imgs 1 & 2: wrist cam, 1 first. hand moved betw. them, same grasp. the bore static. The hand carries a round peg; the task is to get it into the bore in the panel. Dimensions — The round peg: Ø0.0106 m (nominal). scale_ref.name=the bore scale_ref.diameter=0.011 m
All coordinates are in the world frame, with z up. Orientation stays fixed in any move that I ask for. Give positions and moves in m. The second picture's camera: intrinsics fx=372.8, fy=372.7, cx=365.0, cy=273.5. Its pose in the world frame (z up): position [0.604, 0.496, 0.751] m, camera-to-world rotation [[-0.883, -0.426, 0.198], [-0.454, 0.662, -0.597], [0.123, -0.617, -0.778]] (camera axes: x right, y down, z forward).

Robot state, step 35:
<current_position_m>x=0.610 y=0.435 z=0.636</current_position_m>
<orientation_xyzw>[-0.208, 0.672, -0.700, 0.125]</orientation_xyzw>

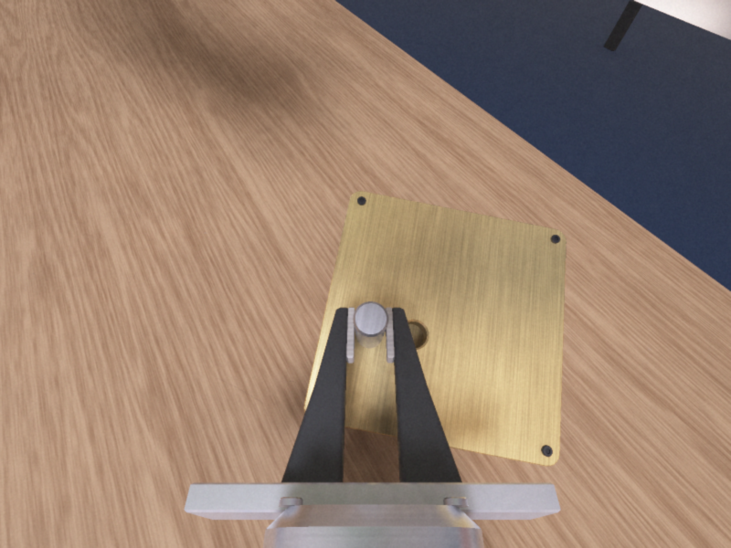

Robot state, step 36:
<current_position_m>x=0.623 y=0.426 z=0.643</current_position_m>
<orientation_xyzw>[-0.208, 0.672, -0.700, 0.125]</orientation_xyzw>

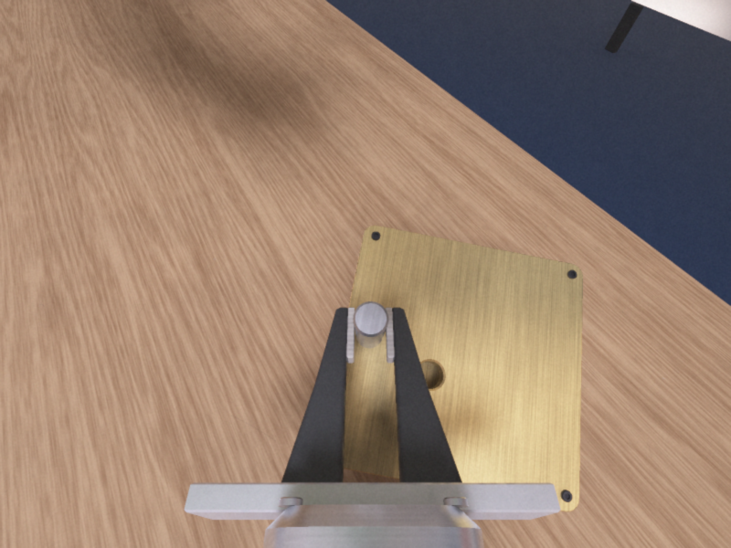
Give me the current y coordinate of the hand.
0.426
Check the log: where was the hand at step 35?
x=0.610 y=0.435 z=0.636
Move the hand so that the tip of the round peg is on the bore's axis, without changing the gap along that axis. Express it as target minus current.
x=-0.029 y=0.000 z=-0.004
